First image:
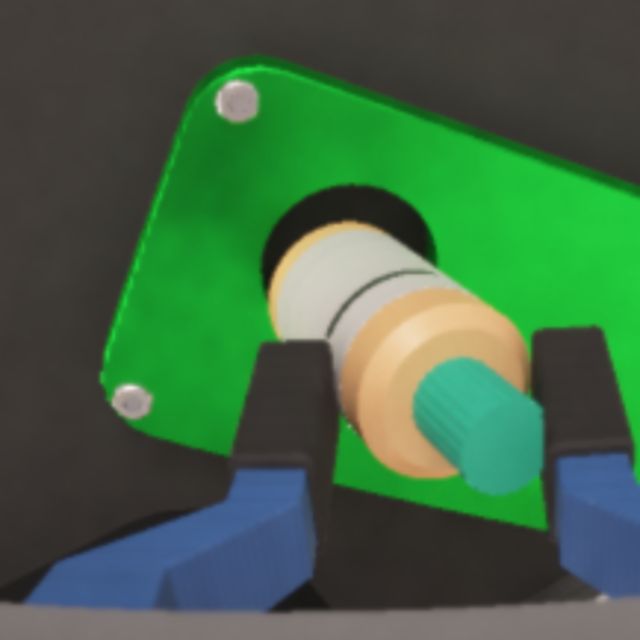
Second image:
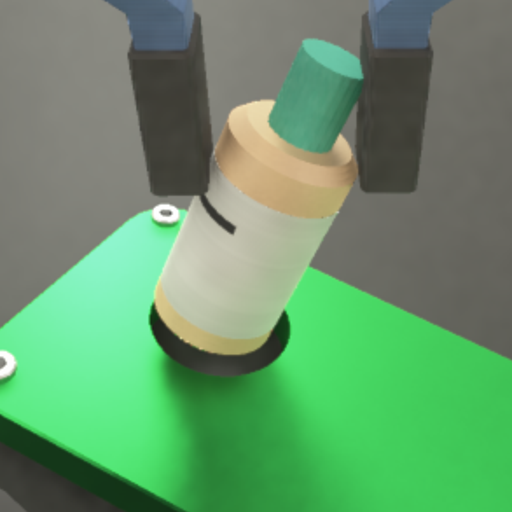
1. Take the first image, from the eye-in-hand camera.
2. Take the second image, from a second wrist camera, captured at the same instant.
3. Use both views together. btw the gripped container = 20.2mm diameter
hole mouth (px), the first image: (349, 268)
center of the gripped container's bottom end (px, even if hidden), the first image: (337, 292)
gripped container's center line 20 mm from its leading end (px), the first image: (393, 343)
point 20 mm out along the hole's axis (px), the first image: (372, 334)
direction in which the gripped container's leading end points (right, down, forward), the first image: [-0.40, -0.18, 0.90]
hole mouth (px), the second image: (221, 320)
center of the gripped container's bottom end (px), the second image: (209, 317)
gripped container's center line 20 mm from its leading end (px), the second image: (254, 225)
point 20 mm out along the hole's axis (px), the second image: (238, 231)
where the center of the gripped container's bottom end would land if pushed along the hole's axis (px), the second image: (207, 328)
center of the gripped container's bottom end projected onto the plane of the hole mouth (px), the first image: (335, 284)
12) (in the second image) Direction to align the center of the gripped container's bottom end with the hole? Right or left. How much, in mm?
2 mm right
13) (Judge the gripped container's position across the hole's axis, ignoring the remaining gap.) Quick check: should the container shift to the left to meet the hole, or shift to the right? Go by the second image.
It should shift to the right.
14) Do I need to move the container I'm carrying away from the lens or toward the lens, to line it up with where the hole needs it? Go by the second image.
I need to move it away from the lens.
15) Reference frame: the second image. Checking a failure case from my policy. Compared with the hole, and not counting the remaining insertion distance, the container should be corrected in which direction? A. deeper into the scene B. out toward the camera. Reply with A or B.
A
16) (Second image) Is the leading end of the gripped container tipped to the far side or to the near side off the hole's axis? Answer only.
near side
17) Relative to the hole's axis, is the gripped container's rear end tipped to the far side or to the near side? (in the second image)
far side
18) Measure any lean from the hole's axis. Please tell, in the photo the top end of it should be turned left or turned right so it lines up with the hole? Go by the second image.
left
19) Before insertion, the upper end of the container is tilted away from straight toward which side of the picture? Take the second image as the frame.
Right
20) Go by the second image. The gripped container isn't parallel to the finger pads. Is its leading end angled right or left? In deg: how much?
24 deg left
